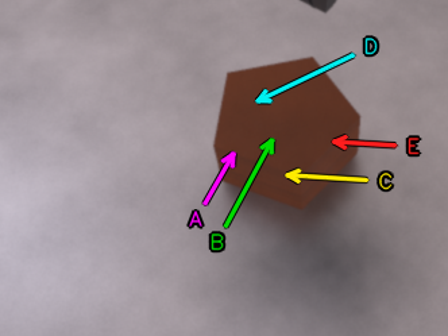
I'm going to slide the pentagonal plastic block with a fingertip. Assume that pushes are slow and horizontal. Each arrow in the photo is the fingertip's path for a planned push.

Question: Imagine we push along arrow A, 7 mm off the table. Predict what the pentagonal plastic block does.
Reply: It slides, and turns clockwise by about 20° (seen from above).
